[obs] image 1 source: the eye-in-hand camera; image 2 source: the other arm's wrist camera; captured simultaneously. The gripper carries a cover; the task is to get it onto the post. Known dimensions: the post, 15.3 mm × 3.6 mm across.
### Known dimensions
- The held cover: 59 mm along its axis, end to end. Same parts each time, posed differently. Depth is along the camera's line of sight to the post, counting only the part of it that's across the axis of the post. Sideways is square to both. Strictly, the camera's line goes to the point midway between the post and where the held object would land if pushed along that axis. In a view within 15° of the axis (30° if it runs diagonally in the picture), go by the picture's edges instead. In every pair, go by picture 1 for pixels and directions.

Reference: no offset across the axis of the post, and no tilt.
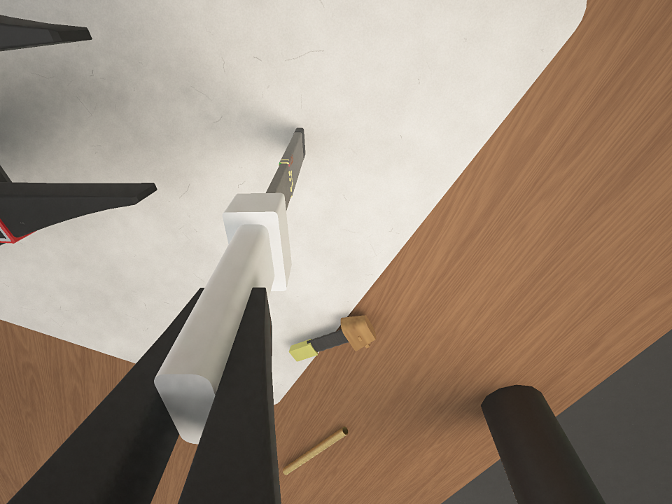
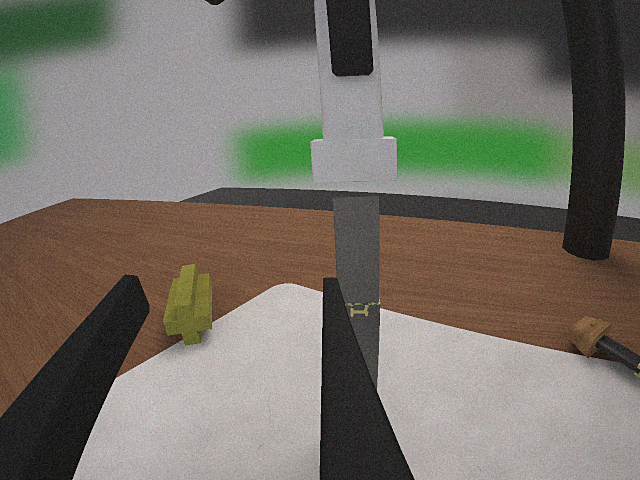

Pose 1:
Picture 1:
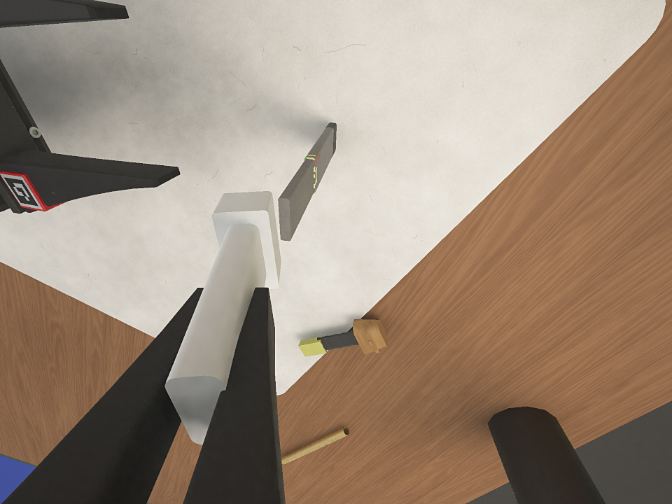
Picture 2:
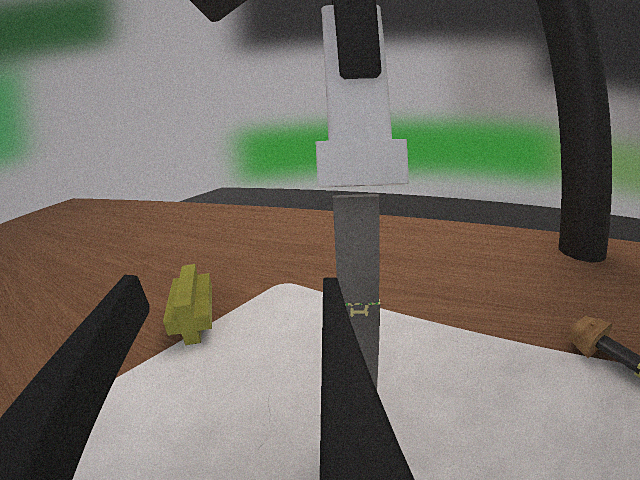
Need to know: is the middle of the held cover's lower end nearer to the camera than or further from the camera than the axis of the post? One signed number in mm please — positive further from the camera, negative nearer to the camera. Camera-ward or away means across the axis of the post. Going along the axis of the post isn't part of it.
6

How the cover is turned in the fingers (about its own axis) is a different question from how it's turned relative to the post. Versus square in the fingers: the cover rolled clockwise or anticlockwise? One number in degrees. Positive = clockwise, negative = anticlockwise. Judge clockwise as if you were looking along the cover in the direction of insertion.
0

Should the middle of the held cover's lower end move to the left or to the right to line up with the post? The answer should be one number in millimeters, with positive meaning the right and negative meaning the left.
6

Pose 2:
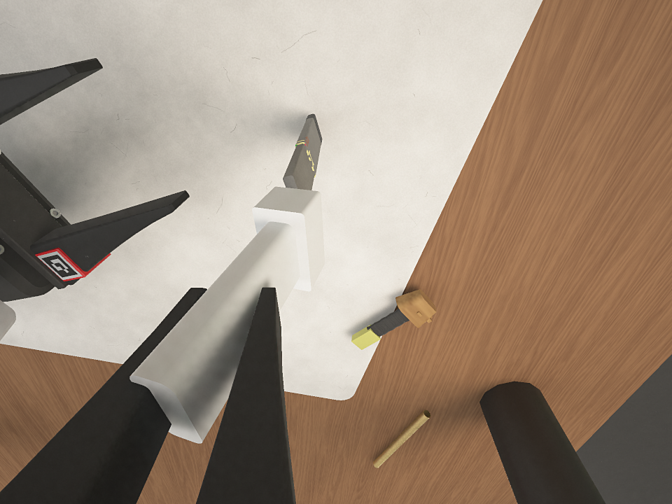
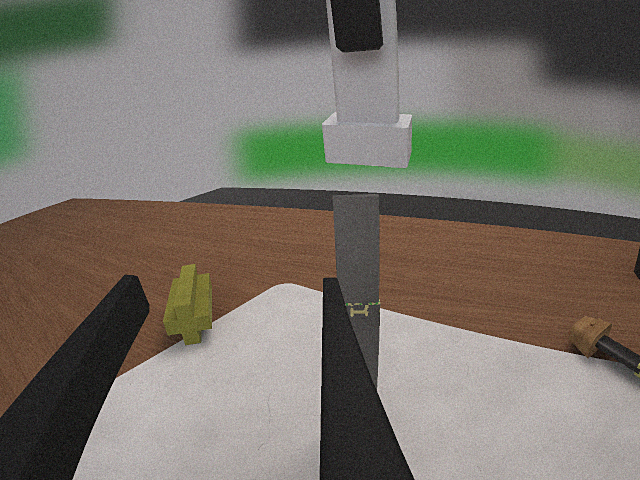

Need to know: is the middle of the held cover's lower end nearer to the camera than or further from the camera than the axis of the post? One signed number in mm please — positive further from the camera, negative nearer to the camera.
4

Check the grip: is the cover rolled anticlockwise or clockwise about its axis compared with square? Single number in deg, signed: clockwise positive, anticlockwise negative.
-1

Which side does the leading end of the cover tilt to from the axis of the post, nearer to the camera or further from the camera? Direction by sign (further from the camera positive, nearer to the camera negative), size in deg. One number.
-9

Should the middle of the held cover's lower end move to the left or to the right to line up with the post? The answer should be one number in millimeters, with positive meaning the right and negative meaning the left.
-4
